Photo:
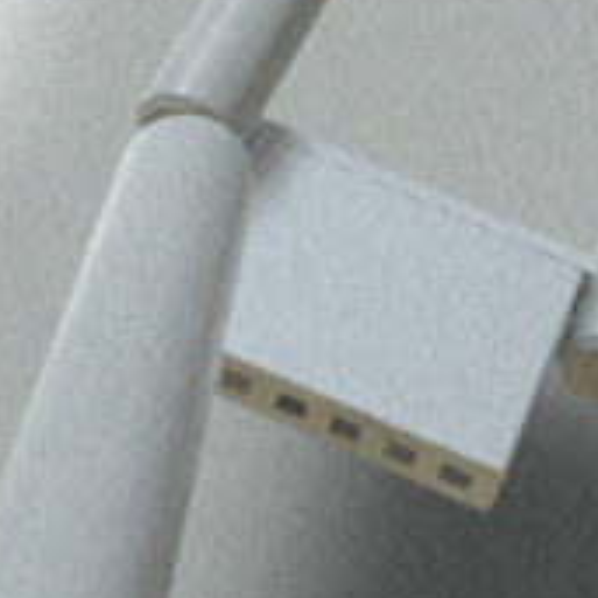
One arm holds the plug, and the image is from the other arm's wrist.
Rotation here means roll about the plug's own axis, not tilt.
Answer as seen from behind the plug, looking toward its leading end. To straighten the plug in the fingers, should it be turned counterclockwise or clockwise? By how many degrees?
counterclockwise, 10°
